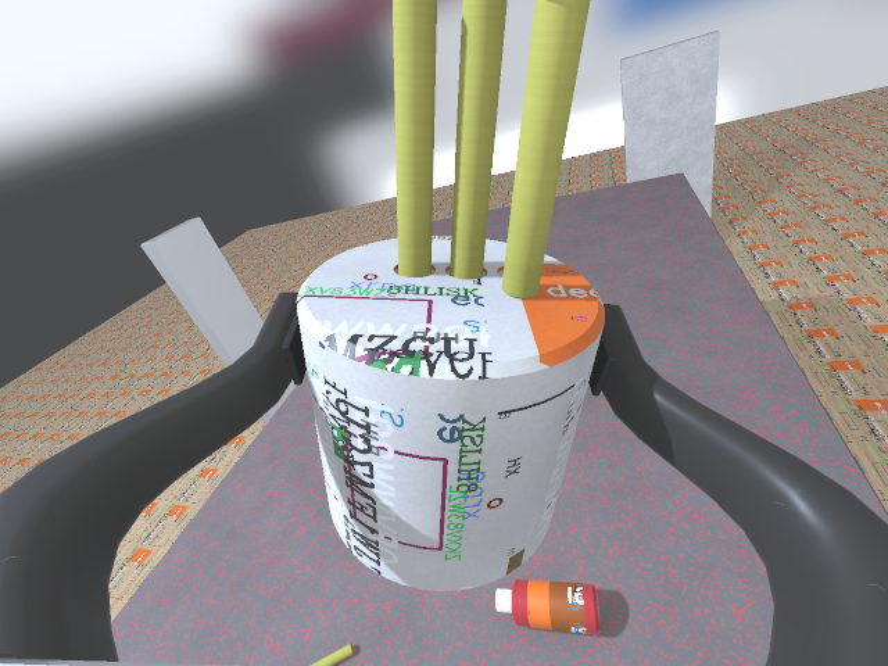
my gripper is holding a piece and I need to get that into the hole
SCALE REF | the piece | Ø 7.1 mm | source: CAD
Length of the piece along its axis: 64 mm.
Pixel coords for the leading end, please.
(519, 290)

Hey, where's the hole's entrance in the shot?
(517, 273)

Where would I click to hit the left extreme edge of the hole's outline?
(496, 270)

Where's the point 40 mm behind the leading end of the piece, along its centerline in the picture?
(556, 42)

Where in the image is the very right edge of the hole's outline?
(539, 275)

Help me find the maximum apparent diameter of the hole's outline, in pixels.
43 px

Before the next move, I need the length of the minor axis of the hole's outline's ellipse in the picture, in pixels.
16 px

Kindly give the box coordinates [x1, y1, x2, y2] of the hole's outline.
[496, 264, 539, 281]

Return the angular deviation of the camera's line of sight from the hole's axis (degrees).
67 deg

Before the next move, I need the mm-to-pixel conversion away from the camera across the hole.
1.8

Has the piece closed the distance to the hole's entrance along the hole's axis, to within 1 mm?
yes

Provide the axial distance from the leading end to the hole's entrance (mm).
0.5 mm

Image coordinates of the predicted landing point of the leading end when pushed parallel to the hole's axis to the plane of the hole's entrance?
(519, 292)

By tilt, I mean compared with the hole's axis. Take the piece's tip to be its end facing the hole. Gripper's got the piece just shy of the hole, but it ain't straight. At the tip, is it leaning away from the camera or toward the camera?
Away

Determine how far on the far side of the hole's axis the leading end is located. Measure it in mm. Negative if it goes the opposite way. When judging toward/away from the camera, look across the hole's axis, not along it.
-9.5

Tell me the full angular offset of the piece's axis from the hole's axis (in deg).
6 deg
